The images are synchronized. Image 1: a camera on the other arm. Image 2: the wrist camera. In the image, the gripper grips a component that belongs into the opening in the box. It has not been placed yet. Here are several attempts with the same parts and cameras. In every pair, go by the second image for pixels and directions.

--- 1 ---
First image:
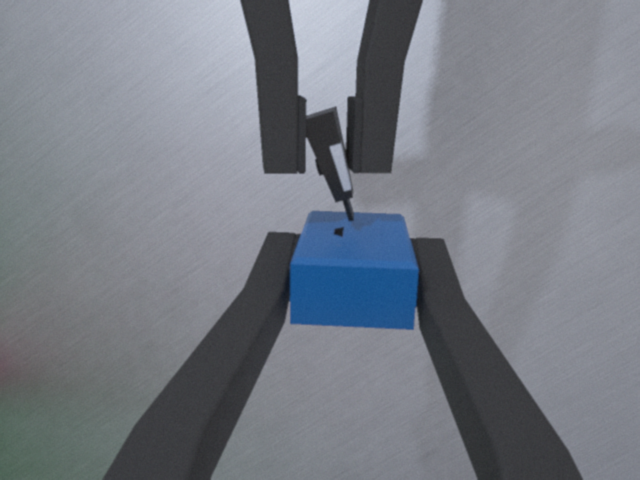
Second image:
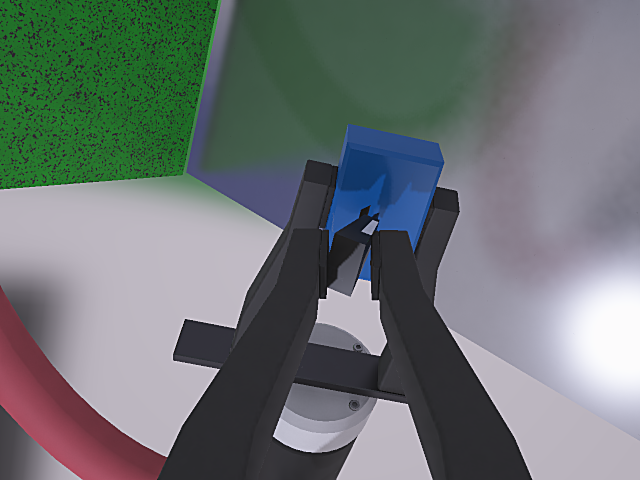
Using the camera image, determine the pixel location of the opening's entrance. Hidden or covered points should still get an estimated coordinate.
(362, 218)

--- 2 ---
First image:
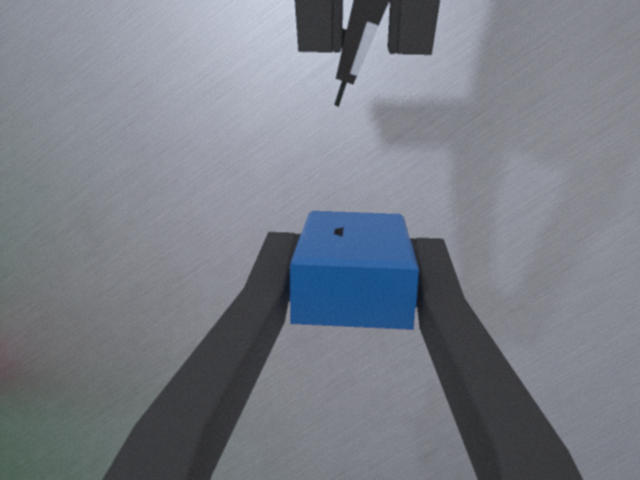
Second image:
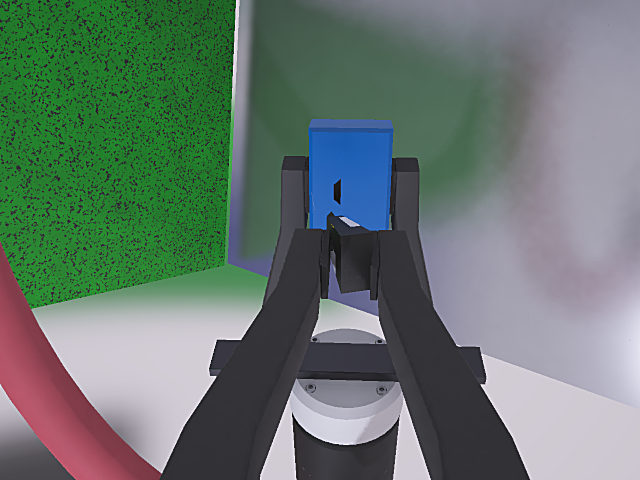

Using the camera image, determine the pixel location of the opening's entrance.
(337, 192)

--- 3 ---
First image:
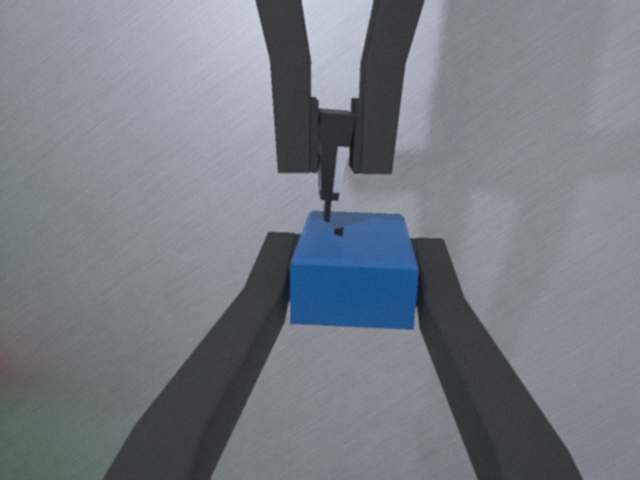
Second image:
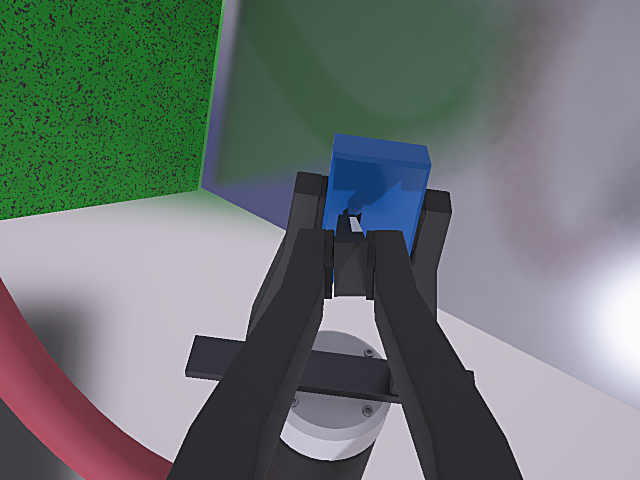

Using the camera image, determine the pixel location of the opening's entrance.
(355, 225)

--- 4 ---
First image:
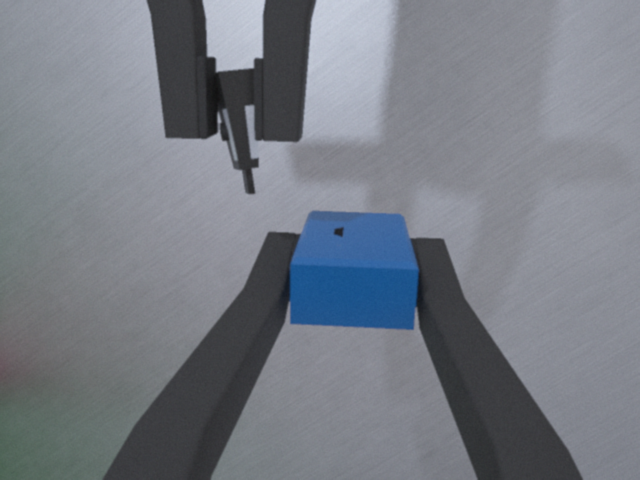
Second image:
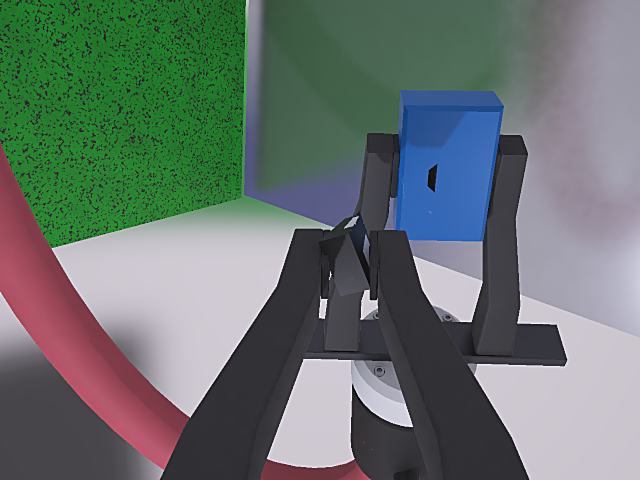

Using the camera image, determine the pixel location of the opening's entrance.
(432, 178)

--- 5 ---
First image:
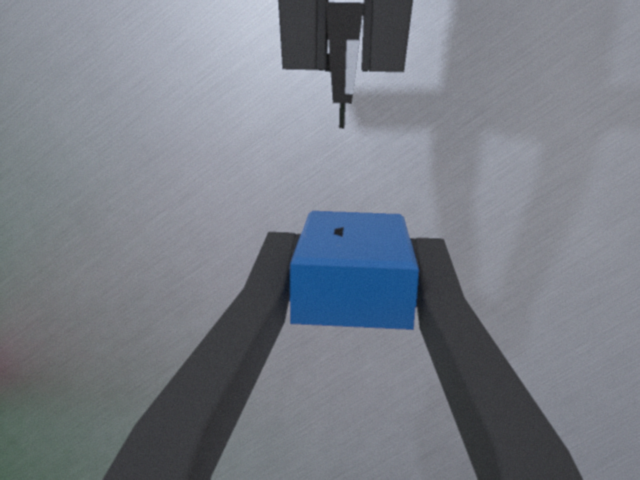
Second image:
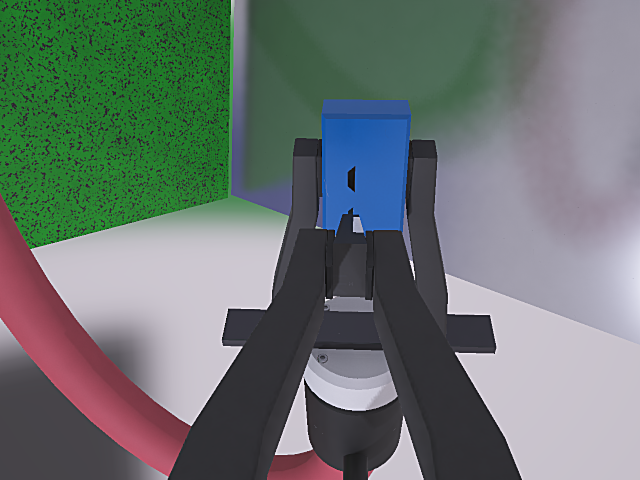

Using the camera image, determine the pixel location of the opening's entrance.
(351, 179)
